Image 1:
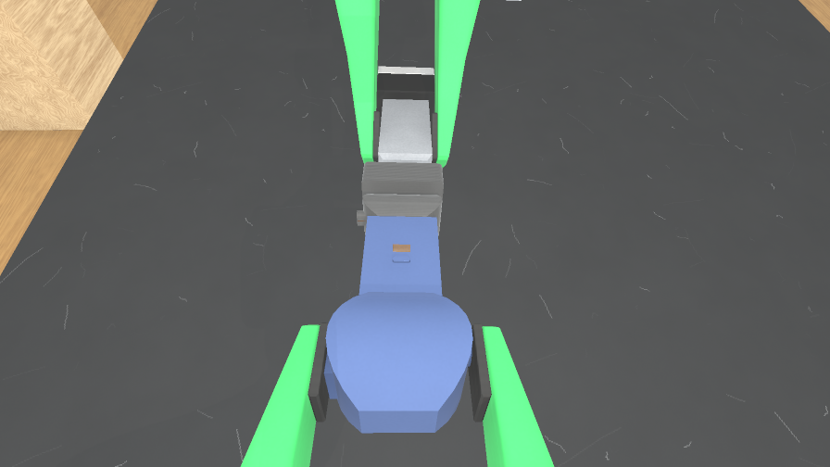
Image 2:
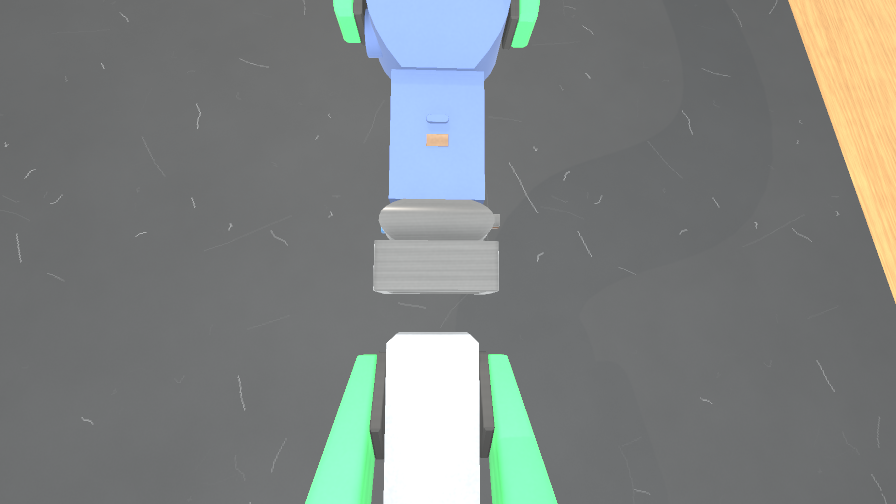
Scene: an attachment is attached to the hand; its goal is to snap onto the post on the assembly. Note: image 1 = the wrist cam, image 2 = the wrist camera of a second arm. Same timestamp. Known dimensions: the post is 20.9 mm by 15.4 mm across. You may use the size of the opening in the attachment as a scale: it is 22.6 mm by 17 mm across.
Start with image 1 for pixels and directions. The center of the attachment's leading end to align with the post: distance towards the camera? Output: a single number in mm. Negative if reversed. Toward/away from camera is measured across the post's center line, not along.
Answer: 0
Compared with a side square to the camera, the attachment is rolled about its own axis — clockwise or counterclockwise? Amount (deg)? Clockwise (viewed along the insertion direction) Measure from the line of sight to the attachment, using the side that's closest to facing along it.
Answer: 0.2 degrees counterclockwise
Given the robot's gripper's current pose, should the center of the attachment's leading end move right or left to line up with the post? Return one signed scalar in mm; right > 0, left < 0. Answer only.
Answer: 1
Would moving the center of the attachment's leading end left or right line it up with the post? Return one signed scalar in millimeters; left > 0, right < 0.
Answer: -1
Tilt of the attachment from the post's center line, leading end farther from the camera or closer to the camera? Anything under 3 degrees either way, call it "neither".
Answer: neither
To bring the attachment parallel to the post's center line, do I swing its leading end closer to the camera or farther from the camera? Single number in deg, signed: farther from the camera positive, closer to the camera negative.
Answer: 0.2
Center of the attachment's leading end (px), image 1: [402, 187]
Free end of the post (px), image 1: [404, 172]
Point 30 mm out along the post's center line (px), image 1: [404, 223]
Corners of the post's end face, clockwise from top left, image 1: [382, 159], [427, 160], [426, 184], [383, 184]
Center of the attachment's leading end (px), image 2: [436, 292]
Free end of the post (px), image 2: [432, 333]
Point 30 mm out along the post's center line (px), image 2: [433, 211]
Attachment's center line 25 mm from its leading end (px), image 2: [436, 192]
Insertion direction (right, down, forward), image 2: [0.00, 0.99, -0.12]
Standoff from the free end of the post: 10 mm
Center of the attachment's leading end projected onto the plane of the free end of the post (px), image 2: [436, 333]
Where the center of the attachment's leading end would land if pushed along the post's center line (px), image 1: [403, 171]
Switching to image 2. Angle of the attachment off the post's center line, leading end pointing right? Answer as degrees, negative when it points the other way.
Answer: -0.1
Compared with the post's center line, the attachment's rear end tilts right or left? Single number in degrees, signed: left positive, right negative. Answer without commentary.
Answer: -0.1
